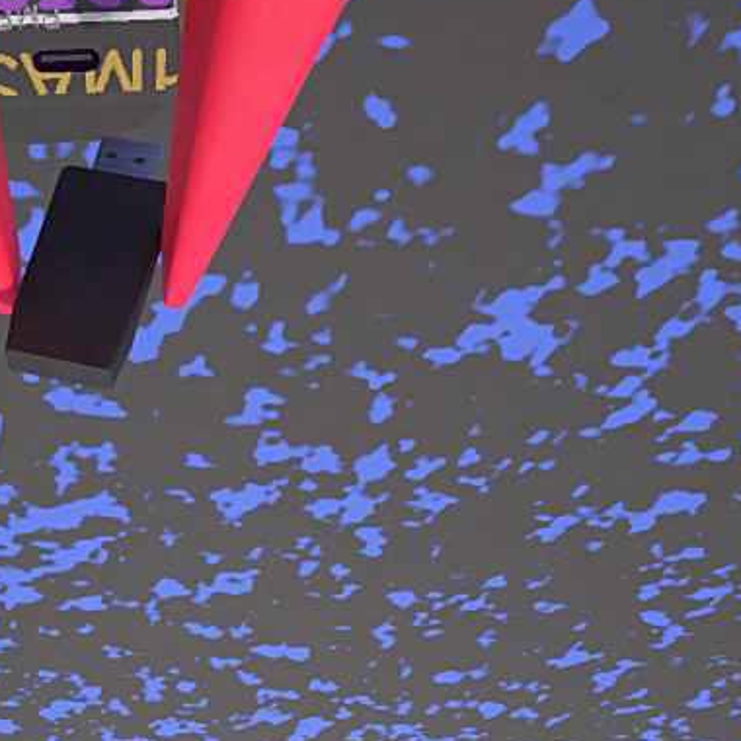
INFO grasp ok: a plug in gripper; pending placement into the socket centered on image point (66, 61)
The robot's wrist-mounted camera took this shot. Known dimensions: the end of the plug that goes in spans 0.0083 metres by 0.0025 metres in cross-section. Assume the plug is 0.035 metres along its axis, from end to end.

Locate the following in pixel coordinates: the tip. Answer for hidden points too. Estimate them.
(132, 145)
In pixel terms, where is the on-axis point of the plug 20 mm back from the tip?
(92, 267)
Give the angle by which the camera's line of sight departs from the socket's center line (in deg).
31
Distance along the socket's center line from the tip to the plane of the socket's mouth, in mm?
10.0 mm
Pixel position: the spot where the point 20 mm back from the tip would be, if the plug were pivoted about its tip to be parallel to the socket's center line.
(139, 245)
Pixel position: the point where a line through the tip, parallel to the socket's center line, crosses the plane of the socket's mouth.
(128, 101)
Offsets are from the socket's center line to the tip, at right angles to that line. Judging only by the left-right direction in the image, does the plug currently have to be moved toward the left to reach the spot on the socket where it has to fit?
Yes
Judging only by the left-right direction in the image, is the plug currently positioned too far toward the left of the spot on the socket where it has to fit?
No
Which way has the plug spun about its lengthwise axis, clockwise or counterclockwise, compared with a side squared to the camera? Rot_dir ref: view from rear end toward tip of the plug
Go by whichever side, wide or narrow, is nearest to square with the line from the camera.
Counterclockwise
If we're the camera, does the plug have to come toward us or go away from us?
toward us
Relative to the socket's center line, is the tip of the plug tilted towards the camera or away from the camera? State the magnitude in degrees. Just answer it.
12° towards
